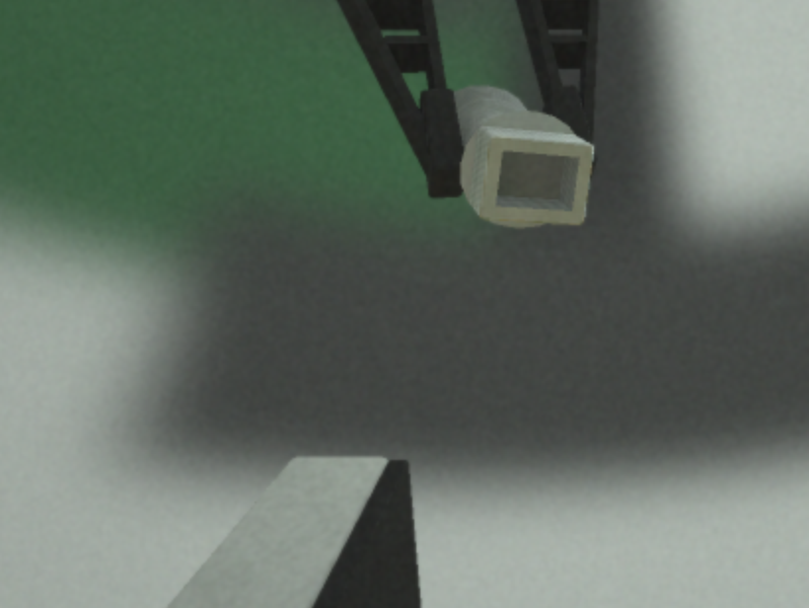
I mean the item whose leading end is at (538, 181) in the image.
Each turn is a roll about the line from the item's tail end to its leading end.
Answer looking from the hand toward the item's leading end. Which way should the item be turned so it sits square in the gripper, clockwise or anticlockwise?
Clockwise
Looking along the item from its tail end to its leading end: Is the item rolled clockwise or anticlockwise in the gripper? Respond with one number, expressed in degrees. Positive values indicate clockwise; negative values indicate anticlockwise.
-8
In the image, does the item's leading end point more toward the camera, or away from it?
Toward
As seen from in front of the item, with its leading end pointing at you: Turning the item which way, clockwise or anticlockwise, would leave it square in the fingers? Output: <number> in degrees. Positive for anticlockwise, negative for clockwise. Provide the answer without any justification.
+8
